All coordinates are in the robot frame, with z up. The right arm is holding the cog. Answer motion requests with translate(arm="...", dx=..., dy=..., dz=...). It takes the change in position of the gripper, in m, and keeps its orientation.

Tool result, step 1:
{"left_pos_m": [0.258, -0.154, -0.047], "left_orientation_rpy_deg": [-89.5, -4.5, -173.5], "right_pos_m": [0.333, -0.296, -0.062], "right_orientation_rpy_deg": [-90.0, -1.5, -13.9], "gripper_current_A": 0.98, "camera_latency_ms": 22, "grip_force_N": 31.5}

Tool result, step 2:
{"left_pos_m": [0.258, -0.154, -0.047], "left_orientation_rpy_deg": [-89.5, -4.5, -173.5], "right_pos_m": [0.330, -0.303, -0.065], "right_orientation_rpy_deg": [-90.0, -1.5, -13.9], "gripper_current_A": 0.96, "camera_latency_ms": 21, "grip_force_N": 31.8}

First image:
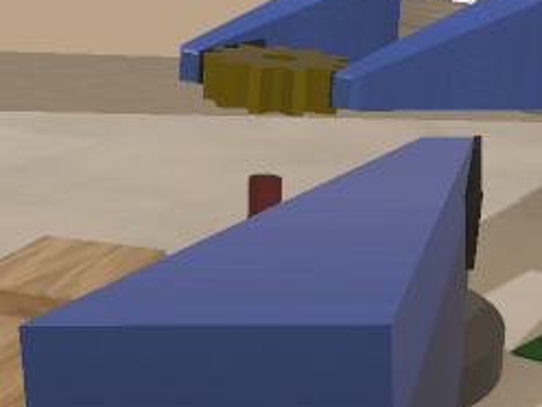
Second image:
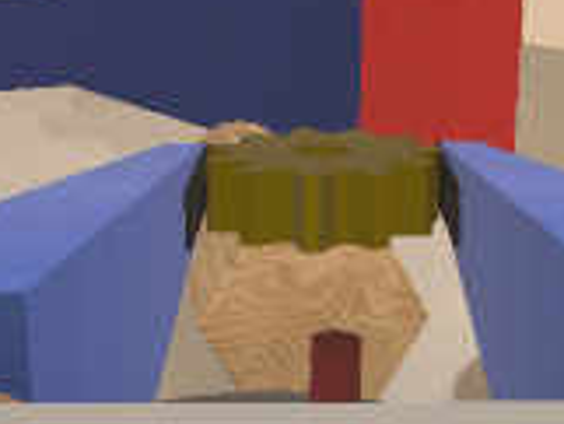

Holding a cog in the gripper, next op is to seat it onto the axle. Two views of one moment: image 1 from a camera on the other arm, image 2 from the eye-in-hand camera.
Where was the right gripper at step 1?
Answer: [0.333, -0.296, -0.062]
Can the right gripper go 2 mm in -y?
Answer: translate(arm="right", dx=0.000, dy=-0.002, dz=0.000)
